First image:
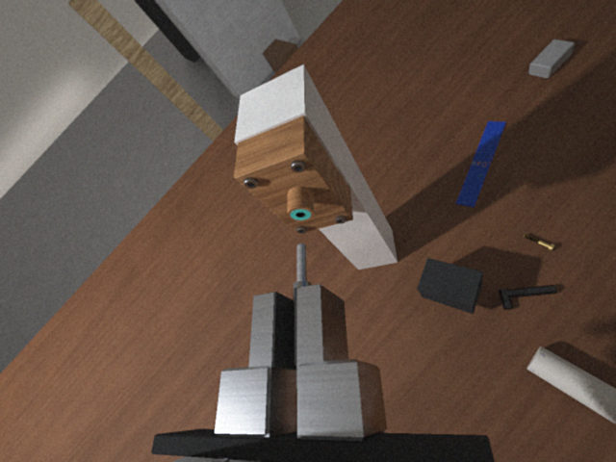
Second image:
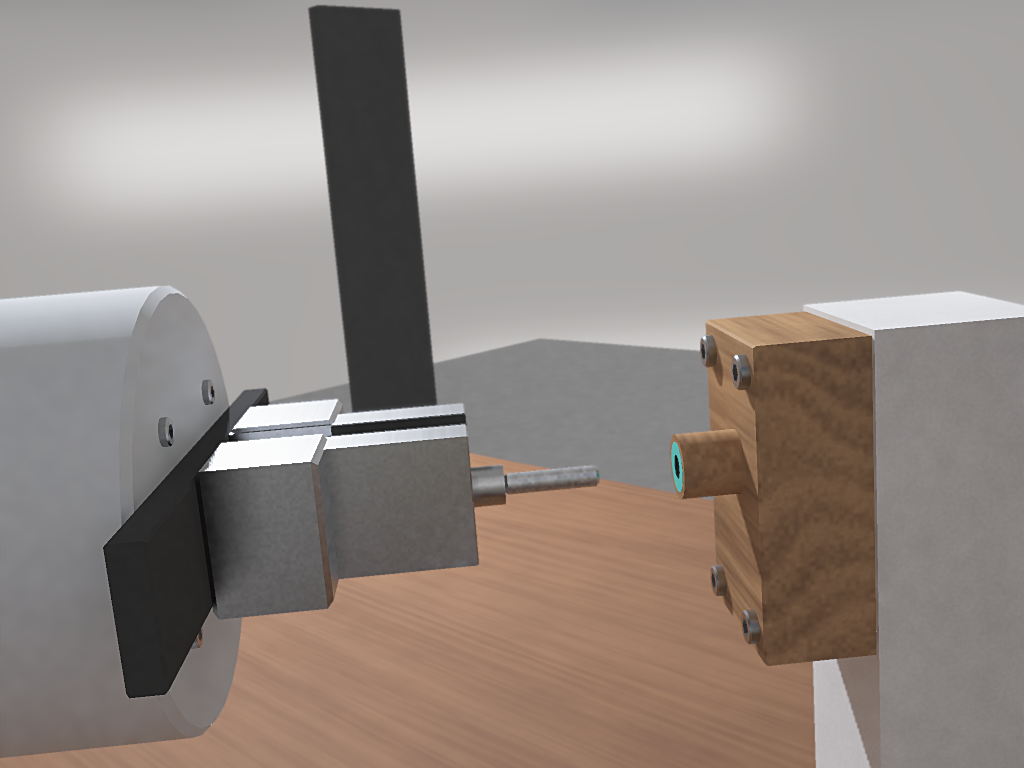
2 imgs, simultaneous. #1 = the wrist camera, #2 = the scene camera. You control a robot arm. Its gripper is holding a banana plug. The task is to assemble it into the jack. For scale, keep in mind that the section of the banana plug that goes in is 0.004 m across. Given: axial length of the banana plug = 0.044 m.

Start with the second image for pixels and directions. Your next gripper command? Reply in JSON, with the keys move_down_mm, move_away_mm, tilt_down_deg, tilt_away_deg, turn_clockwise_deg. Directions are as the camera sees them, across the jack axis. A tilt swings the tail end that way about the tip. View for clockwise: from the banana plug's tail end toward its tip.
{"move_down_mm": -0.2, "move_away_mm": 0.2, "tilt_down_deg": 0, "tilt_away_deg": 0, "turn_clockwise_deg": 0}
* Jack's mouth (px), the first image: [300, 214]
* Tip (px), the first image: [301, 244]
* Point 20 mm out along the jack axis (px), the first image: [301, 254]
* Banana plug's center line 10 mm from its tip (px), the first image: [301, 265]
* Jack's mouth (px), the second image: [677, 466]
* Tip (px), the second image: [598, 475]
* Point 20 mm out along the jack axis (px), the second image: [573, 476]
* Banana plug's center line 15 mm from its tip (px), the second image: [519, 482]
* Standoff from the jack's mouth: 15.2 mm
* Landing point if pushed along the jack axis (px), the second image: [677, 467]
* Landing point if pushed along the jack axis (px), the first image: [301, 214]
